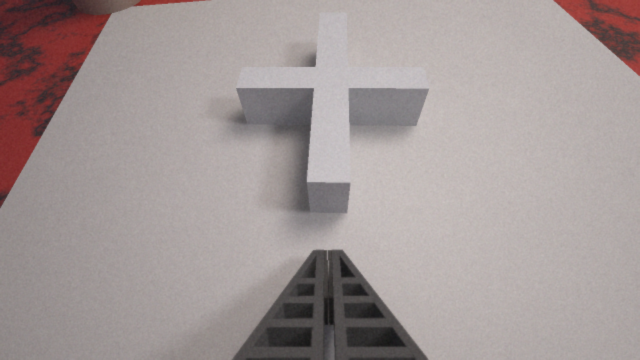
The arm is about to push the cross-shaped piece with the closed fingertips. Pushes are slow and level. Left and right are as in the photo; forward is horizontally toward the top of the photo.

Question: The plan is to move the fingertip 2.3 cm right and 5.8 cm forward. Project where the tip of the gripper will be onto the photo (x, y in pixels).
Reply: (369, 151)

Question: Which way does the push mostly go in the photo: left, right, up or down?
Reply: up

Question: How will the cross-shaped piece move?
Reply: It slides, and turns counterclockwise by about 15° (seen from above).
